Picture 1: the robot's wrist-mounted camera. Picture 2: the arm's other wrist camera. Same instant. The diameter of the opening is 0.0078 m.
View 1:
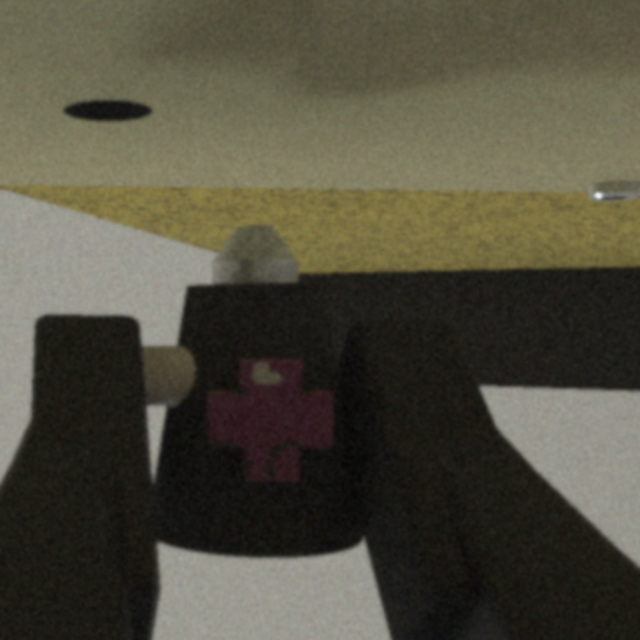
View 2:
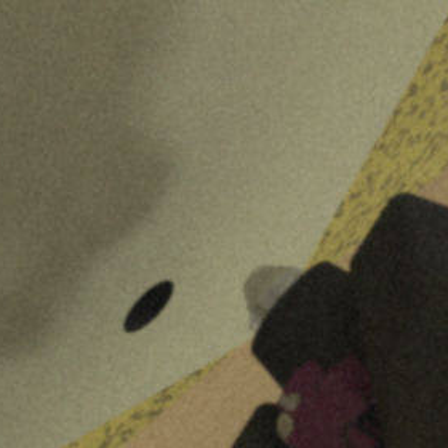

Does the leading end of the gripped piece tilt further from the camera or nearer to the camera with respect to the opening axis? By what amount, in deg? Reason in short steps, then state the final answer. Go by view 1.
If it were straight, the gripped piece would be seen about 83° from end-on
It's seen about 85° from end-on
Its back end leans 85 - 83 = 2° further from the camera, so its leading end points nearer to the camera
Answer: 2 deg nearer

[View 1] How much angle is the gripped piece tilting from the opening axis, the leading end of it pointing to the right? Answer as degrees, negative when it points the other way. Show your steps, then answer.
Leading end at (254, 226)
20 mm back along its center line: (252, 455)
If it were straight, that would be at (247, 456)
The difference has a component of 5.2 px to the right
At about 11.57 px/mm, that's 5.2 / 11.57 = 0.4 mm
Its back end leans asin(0.4 / 20) = 1° that way, so its leading end points to the left
Answer: -1

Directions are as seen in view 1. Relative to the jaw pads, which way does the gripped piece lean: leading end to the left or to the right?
left

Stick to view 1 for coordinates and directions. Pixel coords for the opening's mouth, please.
(107, 111)

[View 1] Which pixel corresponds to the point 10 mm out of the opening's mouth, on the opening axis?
(105, 227)

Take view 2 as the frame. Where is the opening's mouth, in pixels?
(149, 307)

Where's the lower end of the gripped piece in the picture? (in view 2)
(253, 278)

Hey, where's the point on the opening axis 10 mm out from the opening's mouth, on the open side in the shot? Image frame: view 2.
(210, 365)

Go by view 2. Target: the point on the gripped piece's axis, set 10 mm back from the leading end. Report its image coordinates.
(329, 340)

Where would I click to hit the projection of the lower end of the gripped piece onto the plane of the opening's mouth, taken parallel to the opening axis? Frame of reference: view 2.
(186, 218)

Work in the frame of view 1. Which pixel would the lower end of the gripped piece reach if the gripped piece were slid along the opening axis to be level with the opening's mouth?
(258, 112)

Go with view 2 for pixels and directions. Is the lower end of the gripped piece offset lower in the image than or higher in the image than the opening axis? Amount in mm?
9.7 mm higher
